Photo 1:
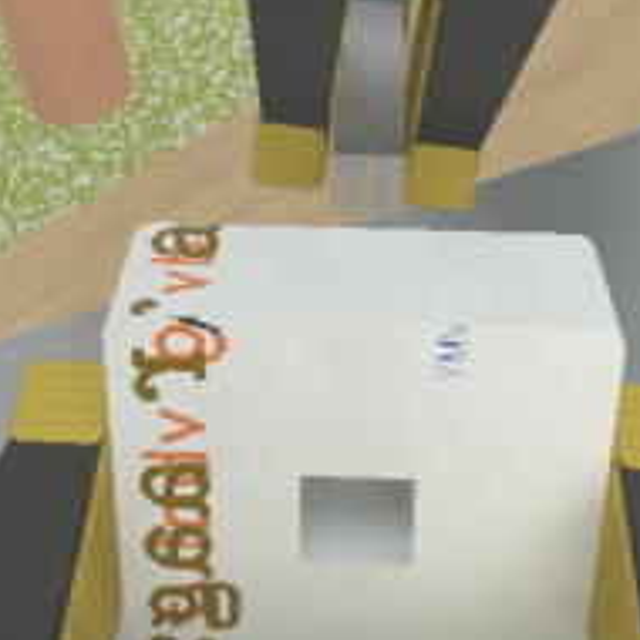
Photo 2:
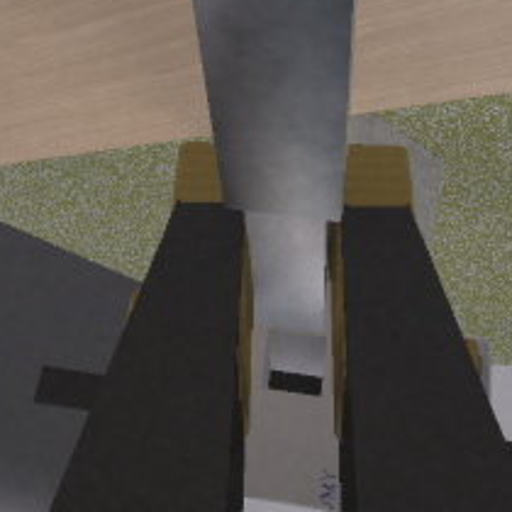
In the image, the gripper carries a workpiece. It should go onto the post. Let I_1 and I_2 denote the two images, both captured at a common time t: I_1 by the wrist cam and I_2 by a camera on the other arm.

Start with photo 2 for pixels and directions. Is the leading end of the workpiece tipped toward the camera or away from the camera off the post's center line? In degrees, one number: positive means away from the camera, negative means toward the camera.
8
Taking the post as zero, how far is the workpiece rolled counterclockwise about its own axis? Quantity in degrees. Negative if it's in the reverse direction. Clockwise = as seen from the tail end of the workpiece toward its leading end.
0
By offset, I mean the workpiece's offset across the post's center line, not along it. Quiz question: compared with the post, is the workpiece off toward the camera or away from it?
Away from it
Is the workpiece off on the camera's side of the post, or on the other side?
the other side
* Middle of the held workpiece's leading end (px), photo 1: (357, 411)
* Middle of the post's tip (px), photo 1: (368, 184)
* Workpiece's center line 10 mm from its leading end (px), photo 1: (357, 482)
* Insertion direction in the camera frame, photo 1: [0.05, -0.55, 0.83]
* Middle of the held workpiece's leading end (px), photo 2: (294, 361)
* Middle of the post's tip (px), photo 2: (293, 294)
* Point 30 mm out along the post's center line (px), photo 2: (296, 365)
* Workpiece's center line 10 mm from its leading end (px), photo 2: (294, 389)
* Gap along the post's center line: 34.6 mm
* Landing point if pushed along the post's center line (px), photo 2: (290, 280)
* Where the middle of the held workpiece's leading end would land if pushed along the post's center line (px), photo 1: (362, 197)
